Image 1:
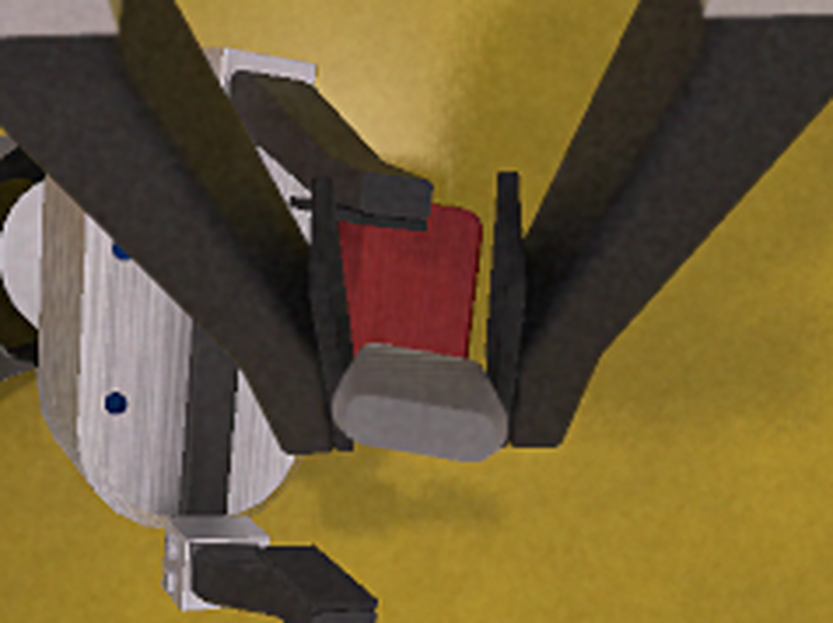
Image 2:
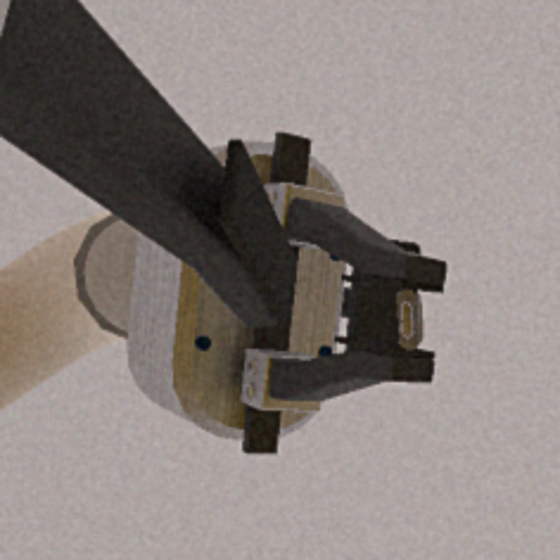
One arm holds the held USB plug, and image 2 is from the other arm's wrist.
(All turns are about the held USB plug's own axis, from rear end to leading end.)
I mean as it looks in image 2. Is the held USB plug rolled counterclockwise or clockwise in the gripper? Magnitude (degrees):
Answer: 11° counterclockwise
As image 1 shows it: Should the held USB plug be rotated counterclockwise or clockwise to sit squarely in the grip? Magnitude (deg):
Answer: 11° counterclockwise
